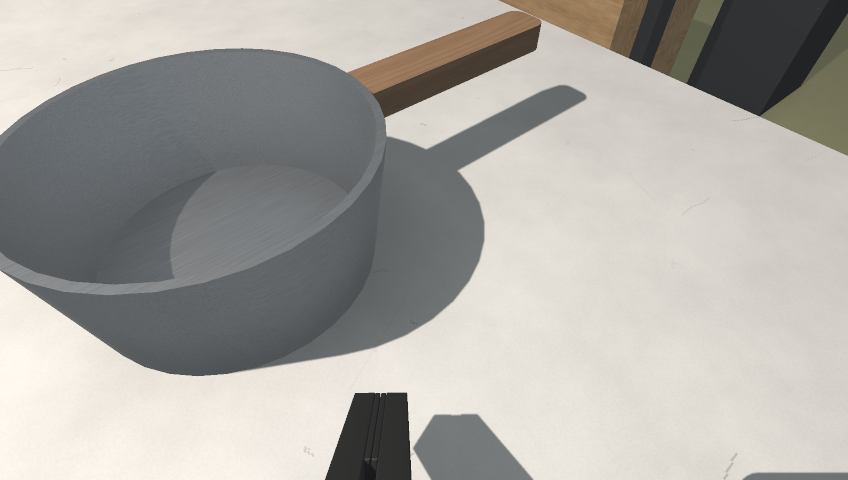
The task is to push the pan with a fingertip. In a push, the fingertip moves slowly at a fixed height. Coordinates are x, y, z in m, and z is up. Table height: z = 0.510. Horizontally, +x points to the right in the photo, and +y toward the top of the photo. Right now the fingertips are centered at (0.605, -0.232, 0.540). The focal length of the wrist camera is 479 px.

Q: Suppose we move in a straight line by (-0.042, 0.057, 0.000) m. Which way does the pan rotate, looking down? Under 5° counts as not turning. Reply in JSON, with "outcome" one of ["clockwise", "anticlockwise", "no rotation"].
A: {"outcome": "no rotation"}
